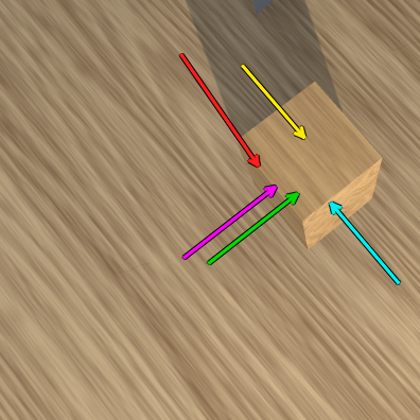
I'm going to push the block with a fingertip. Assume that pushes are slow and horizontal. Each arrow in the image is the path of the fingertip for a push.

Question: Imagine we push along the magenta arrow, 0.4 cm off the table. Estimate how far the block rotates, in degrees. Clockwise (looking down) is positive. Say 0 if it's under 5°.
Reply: 27
